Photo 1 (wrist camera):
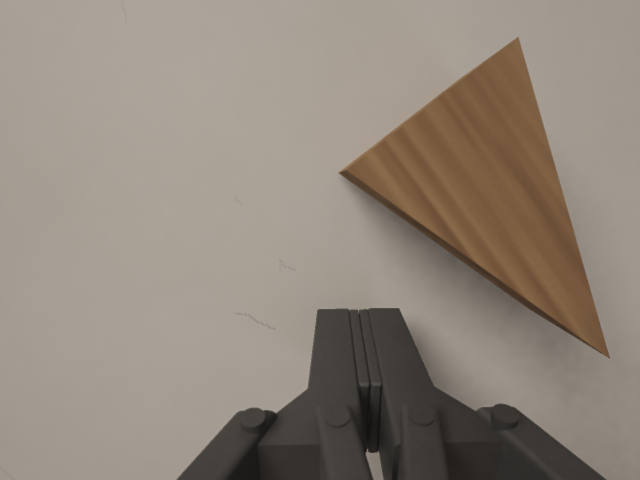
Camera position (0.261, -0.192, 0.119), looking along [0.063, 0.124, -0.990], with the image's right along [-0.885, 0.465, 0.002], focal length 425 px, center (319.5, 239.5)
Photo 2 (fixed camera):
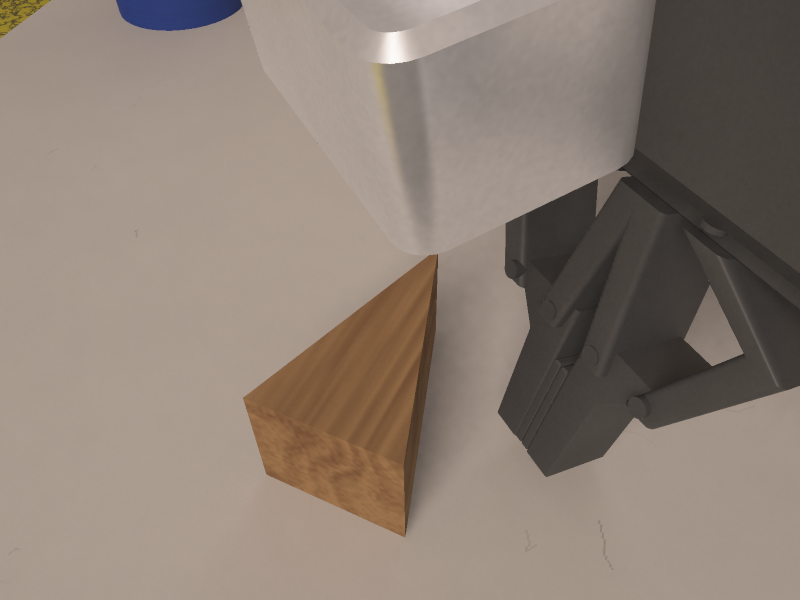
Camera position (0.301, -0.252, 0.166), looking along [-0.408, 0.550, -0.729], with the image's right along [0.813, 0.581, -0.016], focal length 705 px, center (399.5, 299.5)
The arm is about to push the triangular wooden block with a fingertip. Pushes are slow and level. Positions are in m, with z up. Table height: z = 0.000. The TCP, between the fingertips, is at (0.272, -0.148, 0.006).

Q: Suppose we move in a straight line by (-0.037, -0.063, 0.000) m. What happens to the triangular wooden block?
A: It slides, and turns clockwise by about 45° (seen from above).

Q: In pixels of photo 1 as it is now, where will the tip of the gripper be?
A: (374, 61)
